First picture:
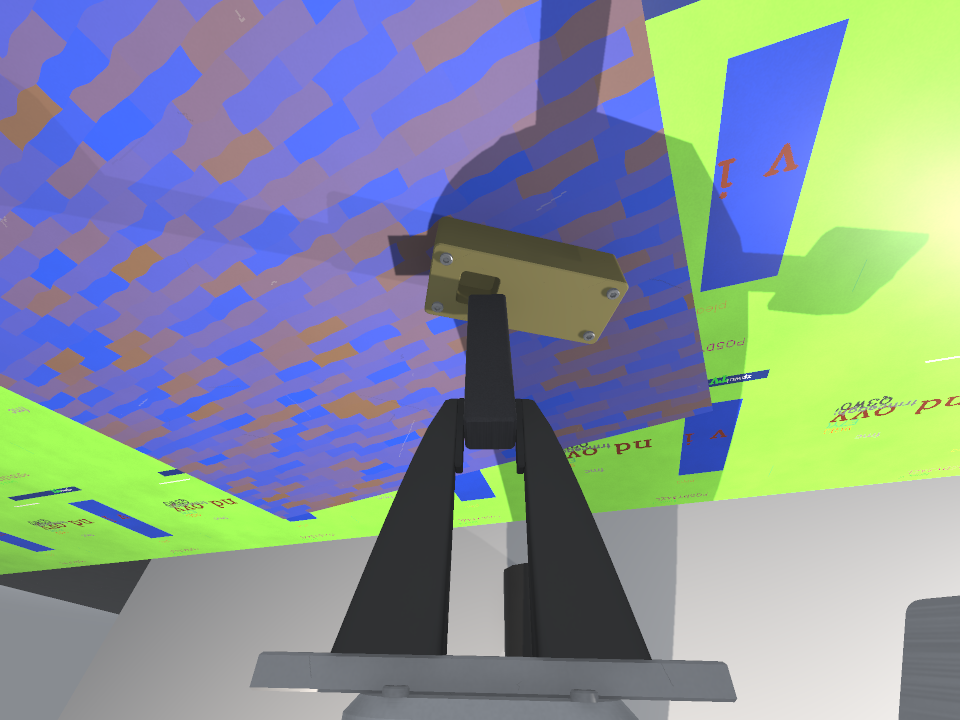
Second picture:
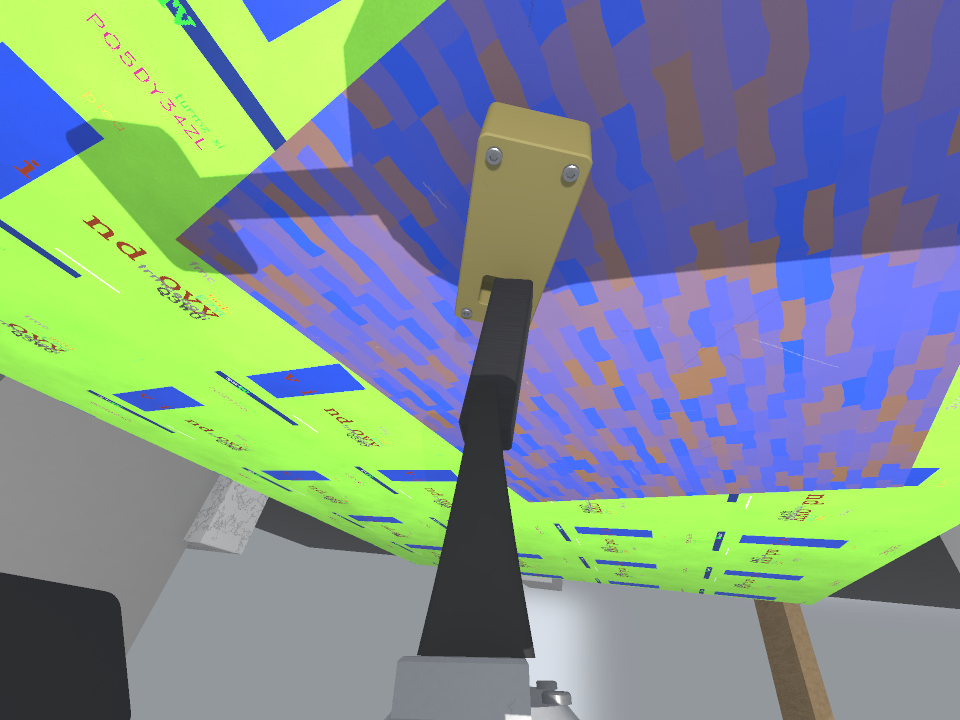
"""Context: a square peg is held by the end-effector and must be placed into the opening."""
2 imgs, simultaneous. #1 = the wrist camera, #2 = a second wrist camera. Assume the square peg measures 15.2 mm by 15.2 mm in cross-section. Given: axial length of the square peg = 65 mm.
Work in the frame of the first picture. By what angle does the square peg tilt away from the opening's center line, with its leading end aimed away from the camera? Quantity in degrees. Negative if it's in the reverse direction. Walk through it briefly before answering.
Leading end at (487, 308)
50 mm back along its center line: (489, 398)
If it were straight, that would be at (486, 402)
The difference has a component of 3.9 px closer to the camera
At about 1.95 px/mm, that's 3.9 / 1.95 = 2.0 mm
Its rear end leans asin(2.0 / 50) = 2° that way, so its leading end points farther from the camera
Final answer: 2
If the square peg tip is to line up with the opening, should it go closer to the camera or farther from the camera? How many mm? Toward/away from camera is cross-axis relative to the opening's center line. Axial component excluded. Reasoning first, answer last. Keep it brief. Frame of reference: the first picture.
The first picture: leading end at (487, 308), opening at (477, 290)
The second picture: leading end at (513, 292), opening at (499, 293)
Let g be the gap along the axis, d the offset away from the first picture's camera, and s the offset to the right in the first picture
s ≈ 4.2 mm
In the first picture it looks 7.1 mm out along the axis: 0.57 g + 0.82 d - 0.02 s = 7.1
In the second picture it looks -1.3 mm out along the axis: 0.69 g - 0.1 d - 0.72 s = -1.3
Solving: g = 3.4 mm, d = 6.4 mm
Final answer: closer, 6.4 mm
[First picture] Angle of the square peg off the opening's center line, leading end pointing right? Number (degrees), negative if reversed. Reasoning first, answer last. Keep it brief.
Leading end at (487, 308)
50 mm back along its center line: (489, 398)
If it were straight, that would be at (486, 402)
The difference has a component of 2.9 px right
At about 3.09 px/mm, that's 2.9 / 3.09 = 0.9 mm
Its rear end leans asin(0.9 / 50) = 1° that way, so its leading end points left
Final answer: -1
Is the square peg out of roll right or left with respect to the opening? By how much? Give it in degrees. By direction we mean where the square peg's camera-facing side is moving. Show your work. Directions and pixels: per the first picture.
Across its leading end, its midline runs from (470, 308) to (503, 308)
Matched to the opening, that would run from (471, 305) to (502, 311)
So it's rolled about 14° left
Final answer: left, 14°
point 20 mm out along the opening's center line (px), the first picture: (476, 321)
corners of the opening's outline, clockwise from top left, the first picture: (462, 270), (501, 278), (491, 309), (455, 302)
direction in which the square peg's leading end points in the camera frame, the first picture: [0.00, -0.68, 0.73]
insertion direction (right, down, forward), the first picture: [0.02, -0.71, 0.71]
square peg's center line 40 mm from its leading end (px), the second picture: (498, 372)
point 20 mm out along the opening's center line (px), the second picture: (493, 329)
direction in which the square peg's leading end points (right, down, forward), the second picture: [0.18, -0.78, 0.60]
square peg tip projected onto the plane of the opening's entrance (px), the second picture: (514, 286)
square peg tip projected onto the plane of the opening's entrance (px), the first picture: (487, 303)
